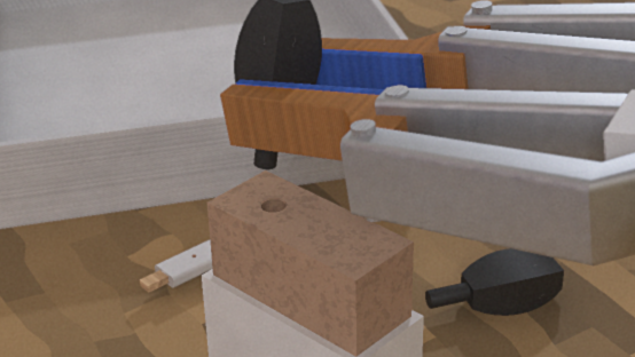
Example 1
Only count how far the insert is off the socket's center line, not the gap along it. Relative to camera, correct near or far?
Near
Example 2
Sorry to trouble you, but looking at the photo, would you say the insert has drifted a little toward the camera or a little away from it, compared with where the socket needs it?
away
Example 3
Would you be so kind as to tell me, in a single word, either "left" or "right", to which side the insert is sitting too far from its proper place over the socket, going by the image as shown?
left
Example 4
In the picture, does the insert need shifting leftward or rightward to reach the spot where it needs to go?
It needs shifting rightward.
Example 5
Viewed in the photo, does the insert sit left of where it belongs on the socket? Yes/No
Yes
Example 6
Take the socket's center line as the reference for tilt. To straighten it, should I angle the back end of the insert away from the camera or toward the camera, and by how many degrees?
Toward the camera, 7 degrees
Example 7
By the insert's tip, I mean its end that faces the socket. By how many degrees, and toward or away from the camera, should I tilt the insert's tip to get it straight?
7 degrees, away from the camera.
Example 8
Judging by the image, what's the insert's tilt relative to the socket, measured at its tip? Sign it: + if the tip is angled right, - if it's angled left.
-9°
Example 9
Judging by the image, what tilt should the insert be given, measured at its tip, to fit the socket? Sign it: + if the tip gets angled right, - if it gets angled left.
9°
